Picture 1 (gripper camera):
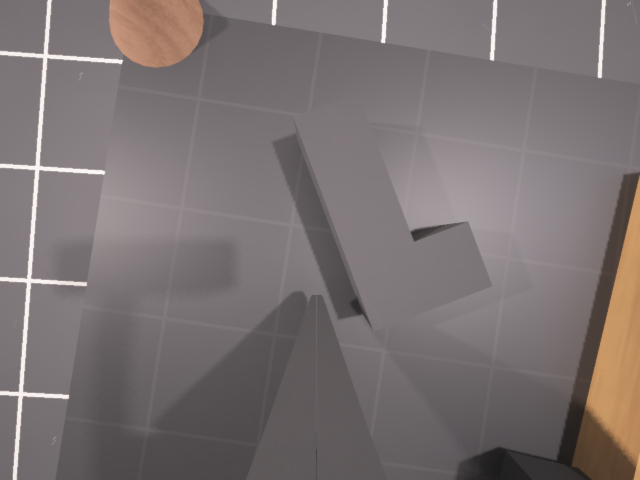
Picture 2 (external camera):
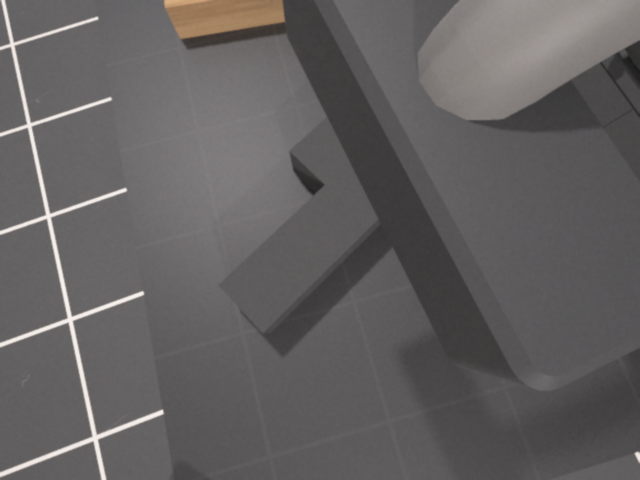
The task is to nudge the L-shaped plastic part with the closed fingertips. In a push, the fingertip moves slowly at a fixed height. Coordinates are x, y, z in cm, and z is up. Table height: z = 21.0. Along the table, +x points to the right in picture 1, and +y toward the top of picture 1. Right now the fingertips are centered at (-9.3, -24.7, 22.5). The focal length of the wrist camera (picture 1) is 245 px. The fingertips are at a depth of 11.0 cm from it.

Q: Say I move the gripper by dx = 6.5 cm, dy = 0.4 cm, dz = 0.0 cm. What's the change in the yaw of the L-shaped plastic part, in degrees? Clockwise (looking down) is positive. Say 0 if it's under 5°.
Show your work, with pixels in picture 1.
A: The push goes from (316, 298) to (461, 289).
In picture 1, it goes mostly right.
The center of mass is at (376, 224).
The push's line passes below the center of mass.
Pushing right, below the center of mass, turns it counterclockwise.
Answer: -39
